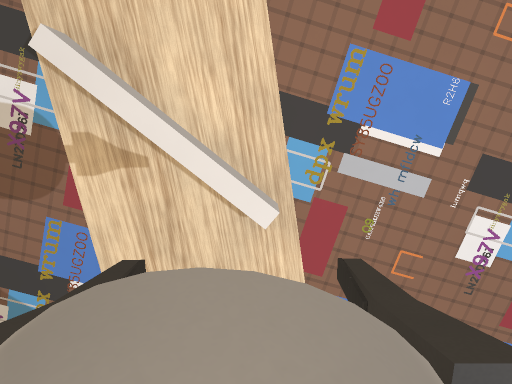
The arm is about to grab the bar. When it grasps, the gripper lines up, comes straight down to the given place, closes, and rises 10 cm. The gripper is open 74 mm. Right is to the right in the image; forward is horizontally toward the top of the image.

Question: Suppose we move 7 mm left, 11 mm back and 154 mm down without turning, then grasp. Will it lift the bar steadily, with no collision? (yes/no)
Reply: no

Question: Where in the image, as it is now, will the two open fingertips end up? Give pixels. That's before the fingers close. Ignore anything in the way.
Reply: (200, 199) and (285, 198)

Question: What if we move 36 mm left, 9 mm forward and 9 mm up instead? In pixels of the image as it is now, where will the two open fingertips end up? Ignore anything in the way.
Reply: (33, 256) and (241, 255)

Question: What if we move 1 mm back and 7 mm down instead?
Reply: (152, 263) and (333, 261)
